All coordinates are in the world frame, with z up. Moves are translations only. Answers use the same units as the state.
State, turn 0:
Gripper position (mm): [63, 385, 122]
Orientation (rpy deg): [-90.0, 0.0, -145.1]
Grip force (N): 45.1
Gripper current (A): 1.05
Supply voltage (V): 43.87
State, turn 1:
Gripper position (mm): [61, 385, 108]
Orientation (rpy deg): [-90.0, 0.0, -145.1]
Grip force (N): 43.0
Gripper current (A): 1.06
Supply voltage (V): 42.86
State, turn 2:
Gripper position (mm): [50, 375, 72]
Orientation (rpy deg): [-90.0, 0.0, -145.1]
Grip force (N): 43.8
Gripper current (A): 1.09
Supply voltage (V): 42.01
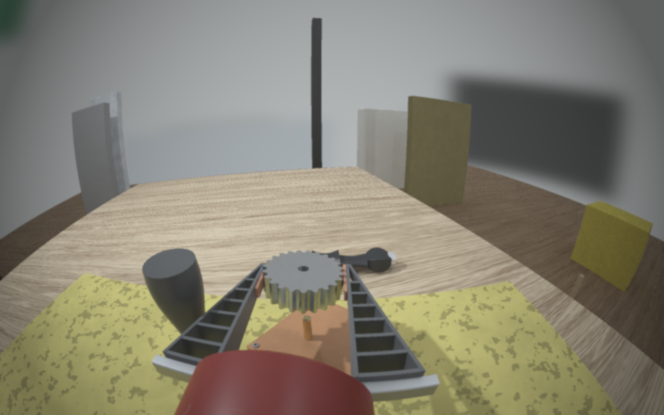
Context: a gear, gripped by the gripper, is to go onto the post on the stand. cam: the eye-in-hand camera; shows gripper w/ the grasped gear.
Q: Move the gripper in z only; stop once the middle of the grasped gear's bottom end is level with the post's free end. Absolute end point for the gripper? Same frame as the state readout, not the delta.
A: [50, 375, 42]
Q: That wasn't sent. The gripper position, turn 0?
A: [63, 385, 122]
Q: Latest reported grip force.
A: 43.8 N
